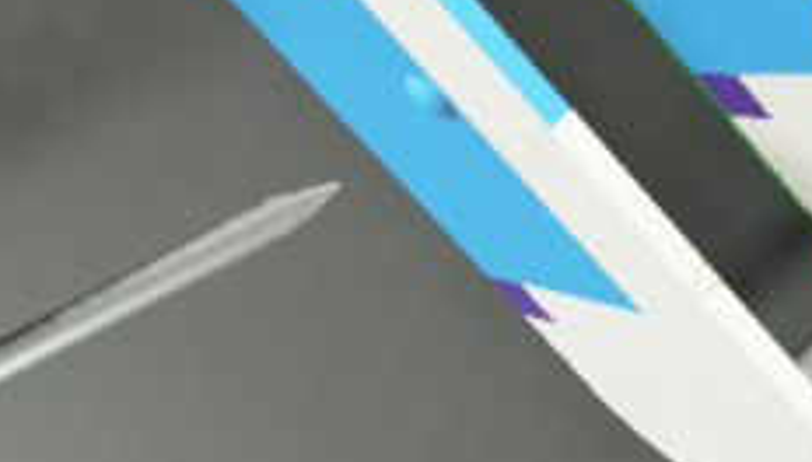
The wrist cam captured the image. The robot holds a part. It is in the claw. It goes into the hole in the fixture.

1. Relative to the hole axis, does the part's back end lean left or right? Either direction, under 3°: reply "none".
Left

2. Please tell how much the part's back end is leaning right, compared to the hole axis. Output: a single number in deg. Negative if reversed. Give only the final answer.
-19

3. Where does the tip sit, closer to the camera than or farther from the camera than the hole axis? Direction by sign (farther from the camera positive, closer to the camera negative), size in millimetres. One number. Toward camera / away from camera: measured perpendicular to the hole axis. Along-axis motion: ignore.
0

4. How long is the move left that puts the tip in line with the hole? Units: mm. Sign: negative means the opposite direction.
-1
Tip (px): [339, 184]
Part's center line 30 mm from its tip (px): [25, 348]
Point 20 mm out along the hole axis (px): [260, 273]
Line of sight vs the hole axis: 71°
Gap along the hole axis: 10 mm
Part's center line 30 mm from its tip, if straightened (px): [92, 435]
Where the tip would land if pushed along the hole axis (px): [427, 94]
